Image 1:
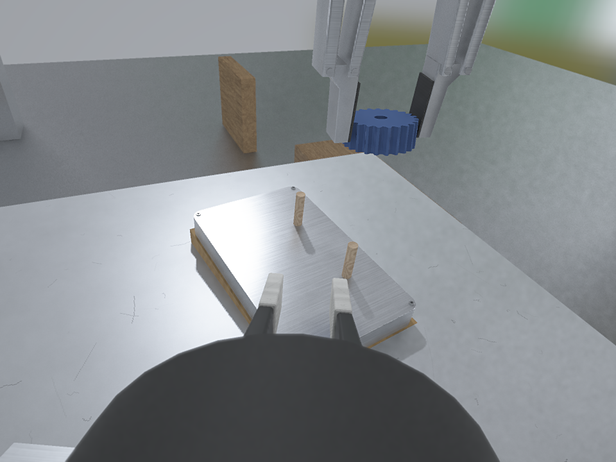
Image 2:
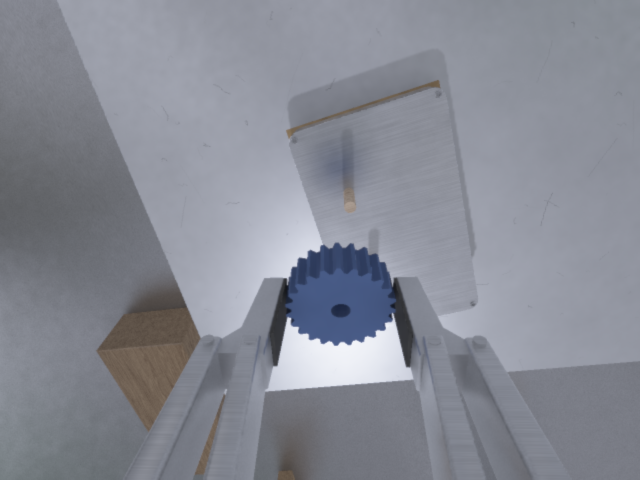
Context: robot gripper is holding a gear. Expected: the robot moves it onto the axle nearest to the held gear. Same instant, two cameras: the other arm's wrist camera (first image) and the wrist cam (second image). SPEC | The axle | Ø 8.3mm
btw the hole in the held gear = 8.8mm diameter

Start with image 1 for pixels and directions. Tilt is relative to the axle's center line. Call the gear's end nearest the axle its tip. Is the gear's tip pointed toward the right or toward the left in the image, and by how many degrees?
Toward the right, 7.0°

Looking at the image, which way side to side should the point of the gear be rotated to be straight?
Left

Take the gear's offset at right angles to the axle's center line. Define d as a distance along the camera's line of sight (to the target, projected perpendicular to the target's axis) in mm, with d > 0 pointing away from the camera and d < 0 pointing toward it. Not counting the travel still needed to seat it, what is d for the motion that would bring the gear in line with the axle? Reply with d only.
-12

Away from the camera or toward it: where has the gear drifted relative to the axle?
Away from it

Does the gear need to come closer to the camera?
Yes.

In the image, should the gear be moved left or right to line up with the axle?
Left

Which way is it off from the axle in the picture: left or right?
Right

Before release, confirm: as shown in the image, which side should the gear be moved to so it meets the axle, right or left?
Left

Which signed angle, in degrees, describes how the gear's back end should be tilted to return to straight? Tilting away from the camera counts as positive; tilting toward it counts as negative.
-8.4°

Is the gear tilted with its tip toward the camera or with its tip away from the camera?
It's tilted 8.4° with its tip toward the camera.

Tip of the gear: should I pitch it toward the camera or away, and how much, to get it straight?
Away, 8.4°
